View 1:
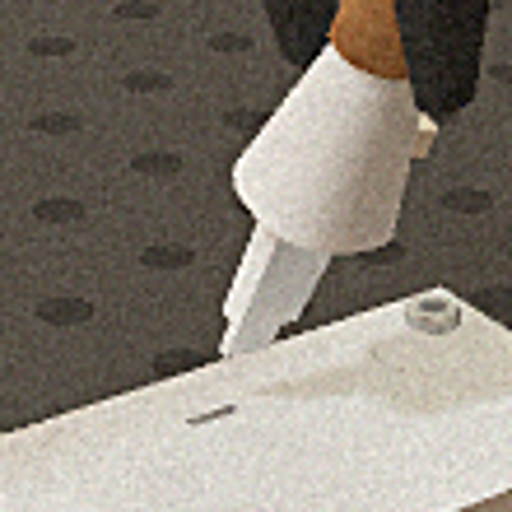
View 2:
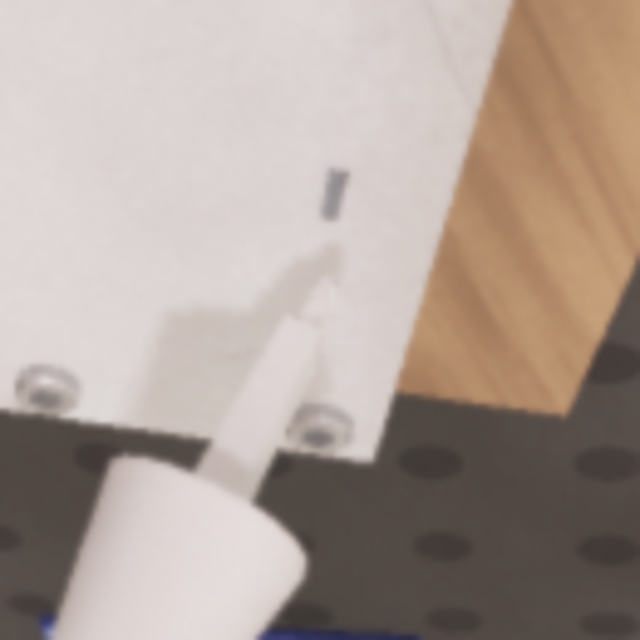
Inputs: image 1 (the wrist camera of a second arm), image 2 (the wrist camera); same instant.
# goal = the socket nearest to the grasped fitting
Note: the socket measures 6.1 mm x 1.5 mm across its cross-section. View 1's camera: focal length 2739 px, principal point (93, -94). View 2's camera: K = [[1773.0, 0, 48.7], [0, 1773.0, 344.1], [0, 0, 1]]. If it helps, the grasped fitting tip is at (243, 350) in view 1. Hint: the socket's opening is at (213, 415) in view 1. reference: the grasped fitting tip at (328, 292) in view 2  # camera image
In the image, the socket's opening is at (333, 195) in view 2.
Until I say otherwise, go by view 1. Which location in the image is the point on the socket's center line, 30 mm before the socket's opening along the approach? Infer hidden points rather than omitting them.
(215, 149)
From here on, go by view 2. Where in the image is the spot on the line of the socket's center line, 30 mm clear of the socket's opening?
(299, 546)
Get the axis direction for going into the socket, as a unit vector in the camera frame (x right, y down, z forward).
[0.16, -0.81, 0.56]
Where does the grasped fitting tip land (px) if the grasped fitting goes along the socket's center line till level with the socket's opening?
(334, 230)
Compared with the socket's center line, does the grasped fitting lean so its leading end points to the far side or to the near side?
Near side
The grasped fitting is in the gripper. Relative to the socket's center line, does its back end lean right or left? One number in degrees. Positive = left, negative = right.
20
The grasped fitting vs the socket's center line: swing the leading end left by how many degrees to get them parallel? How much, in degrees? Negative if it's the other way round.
20
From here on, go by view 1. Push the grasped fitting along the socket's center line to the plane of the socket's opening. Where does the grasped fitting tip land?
(242, 401)
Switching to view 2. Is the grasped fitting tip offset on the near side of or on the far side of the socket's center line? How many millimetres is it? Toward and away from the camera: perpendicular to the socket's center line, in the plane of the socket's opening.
Far side, 4.1 mm
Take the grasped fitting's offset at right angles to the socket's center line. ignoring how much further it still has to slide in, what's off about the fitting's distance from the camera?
it's too far
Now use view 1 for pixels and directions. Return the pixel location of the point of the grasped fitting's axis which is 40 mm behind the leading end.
(387, 45)
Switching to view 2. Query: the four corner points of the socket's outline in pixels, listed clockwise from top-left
(329, 167), (349, 170), (338, 222), (318, 219)
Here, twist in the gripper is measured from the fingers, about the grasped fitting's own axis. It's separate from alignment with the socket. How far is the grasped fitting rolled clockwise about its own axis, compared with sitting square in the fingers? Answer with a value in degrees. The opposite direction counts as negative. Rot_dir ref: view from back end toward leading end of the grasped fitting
-4
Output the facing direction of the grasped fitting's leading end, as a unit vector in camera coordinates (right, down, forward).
[0.48, -0.81, 0.35]
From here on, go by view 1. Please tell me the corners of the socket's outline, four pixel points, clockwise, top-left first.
(184, 420), (233, 403), (242, 410), (193, 427)
